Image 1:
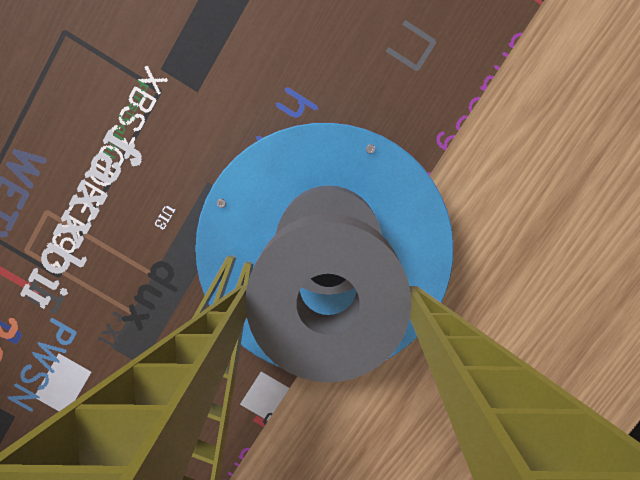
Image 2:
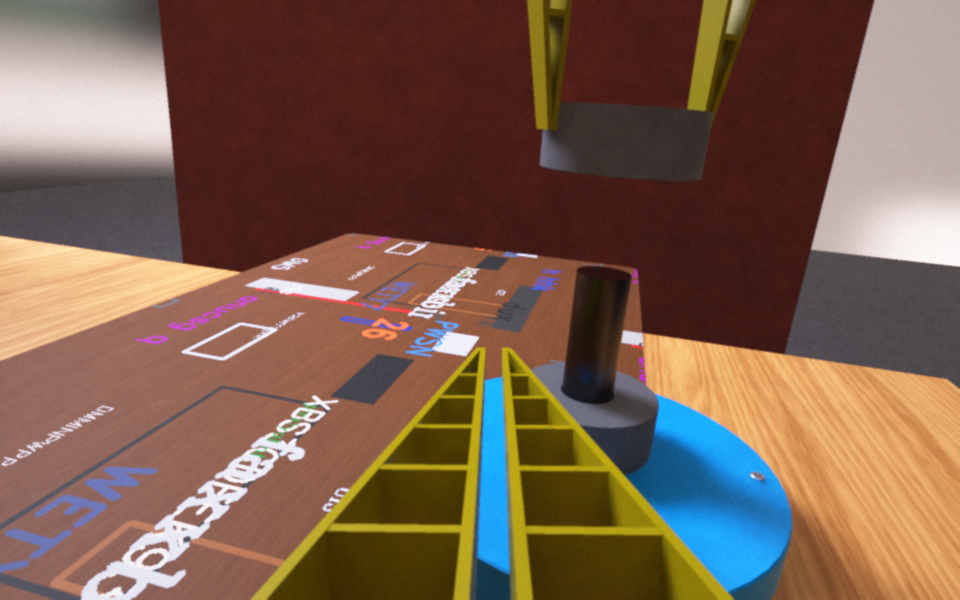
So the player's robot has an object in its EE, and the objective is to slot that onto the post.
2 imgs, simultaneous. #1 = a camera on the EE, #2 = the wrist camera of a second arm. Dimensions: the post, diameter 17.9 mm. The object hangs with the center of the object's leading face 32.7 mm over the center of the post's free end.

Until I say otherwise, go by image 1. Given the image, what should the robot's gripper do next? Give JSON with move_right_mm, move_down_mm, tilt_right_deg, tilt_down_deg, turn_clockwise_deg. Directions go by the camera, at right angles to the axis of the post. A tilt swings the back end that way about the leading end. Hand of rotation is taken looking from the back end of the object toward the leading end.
{"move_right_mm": 0.1, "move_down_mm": 0.0, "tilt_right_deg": 0, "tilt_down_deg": 0, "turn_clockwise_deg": 0}
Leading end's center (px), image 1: (328, 287)
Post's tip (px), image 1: (328, 264)
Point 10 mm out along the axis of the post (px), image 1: (328, 270)
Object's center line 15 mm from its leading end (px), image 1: (328, 300)
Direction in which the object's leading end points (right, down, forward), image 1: [0.03, -0.18, 0.98]
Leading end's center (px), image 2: (618, 171)
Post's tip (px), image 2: (604, 272)
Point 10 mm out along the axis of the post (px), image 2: (608, 243)
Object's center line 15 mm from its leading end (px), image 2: (625, 121)
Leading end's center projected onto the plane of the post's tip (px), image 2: (603, 272)
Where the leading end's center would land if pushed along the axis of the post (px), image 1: (328, 264)
